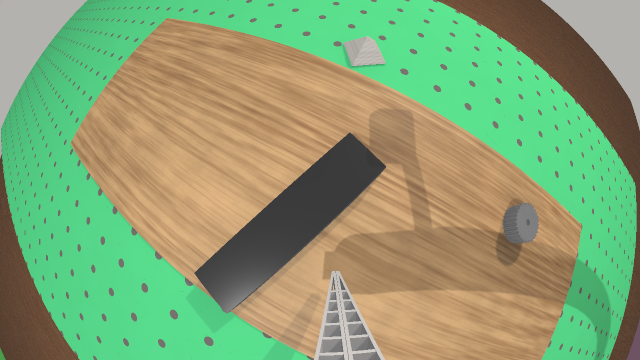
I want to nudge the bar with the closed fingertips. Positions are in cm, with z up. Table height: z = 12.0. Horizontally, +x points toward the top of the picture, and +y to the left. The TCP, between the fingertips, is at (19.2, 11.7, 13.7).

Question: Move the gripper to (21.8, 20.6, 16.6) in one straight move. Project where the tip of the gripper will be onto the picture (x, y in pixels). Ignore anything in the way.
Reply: (199, 232)

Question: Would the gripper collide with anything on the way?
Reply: No
